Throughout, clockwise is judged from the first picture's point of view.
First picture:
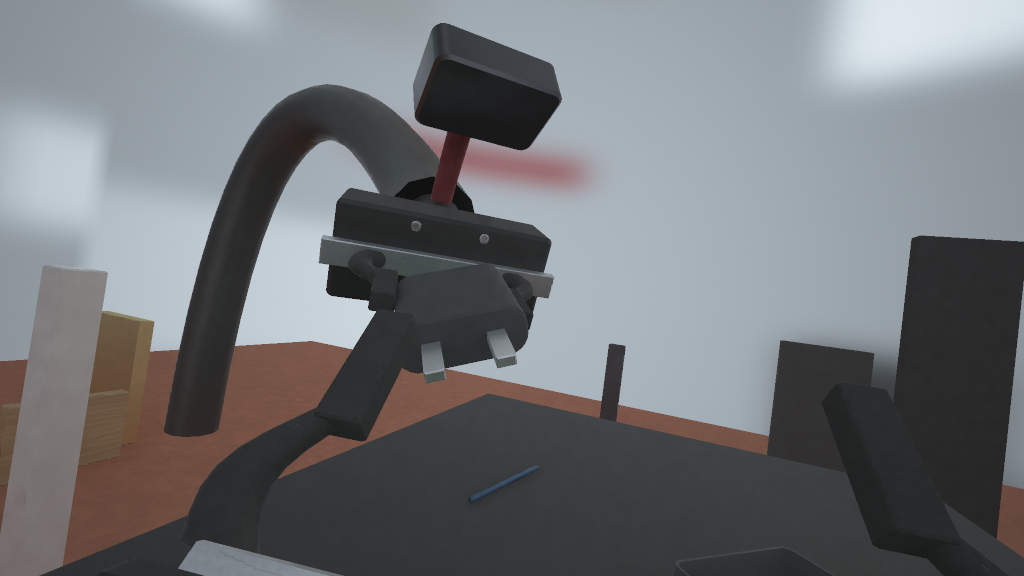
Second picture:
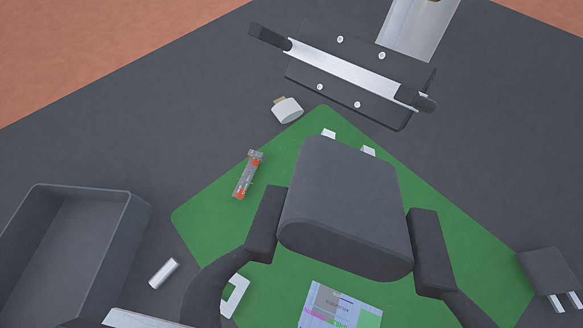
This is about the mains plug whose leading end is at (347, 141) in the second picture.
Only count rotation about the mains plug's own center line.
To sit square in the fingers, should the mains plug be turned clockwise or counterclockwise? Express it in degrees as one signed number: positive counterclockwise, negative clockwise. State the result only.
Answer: -20

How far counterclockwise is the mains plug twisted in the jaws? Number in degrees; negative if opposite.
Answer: 20
